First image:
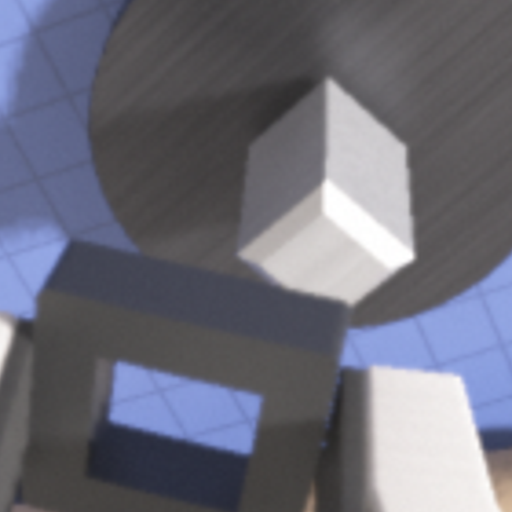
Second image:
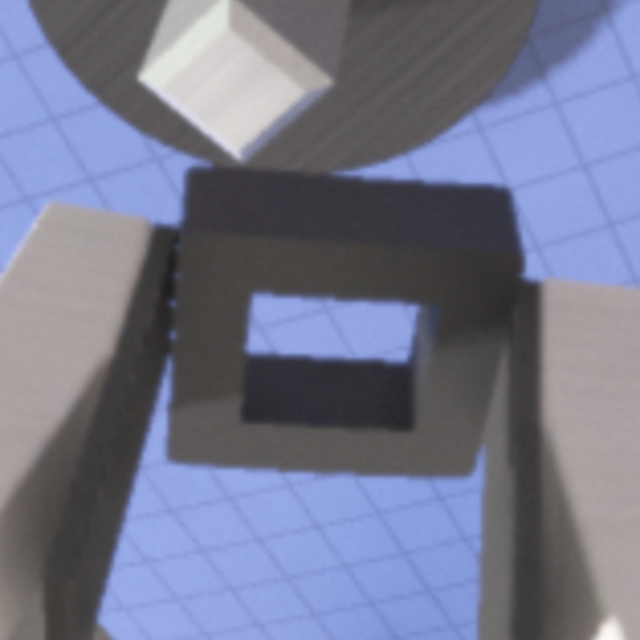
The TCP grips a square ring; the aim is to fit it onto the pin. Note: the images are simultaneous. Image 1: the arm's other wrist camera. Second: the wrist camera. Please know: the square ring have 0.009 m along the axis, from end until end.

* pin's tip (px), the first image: (324,265)
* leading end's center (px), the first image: (191,381)
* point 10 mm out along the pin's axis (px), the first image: (323,316)
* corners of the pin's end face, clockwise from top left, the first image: (259,265), (325,211), (390,266), (324,317)
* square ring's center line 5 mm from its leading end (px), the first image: (179,411)
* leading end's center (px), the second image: (333,295)
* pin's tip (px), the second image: (232,90)
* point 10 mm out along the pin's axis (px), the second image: (217,143)
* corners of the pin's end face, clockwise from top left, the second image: (160,88), (227,26), (306,92), (238,151)
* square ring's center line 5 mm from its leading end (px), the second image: (335,333)
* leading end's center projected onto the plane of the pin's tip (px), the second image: (359,130)
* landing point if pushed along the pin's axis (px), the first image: (213,232)

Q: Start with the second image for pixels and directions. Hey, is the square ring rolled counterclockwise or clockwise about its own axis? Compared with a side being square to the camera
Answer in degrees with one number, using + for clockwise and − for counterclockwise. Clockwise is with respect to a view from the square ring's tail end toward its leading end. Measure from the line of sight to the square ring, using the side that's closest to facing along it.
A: 8

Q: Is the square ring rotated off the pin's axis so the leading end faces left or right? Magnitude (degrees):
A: left, 8°

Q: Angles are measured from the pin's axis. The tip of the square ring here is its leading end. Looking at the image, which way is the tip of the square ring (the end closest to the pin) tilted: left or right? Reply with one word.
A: left

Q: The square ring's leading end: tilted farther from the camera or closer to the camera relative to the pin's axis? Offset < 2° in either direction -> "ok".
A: ok
